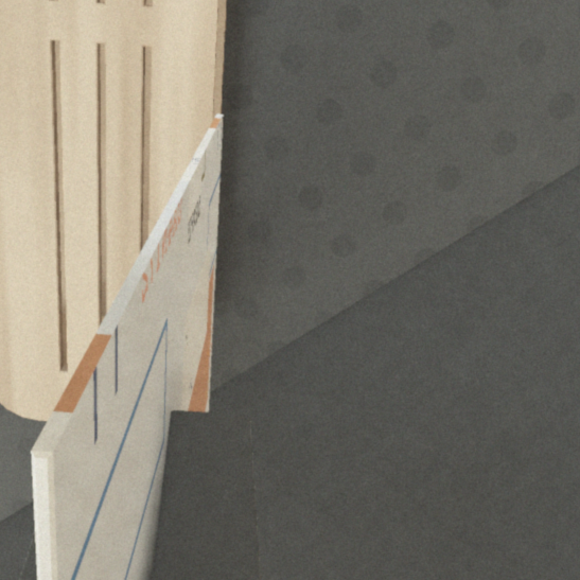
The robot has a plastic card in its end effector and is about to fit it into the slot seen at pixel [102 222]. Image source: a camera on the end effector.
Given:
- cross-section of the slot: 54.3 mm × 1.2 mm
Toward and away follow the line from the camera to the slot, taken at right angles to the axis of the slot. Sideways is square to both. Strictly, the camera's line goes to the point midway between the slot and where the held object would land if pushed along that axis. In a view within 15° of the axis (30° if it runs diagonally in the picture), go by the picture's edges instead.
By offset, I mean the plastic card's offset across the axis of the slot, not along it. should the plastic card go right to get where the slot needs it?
no
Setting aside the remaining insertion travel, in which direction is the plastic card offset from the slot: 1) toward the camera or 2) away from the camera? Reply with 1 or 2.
2
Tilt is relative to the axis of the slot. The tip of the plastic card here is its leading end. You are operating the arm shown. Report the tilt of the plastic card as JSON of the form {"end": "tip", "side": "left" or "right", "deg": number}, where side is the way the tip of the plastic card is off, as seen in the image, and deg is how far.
{"end": "tip", "side": "right", "deg": 2}
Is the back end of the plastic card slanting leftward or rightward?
It slants leftward.
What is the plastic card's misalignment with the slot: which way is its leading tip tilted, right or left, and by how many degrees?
Right, 2 degrees
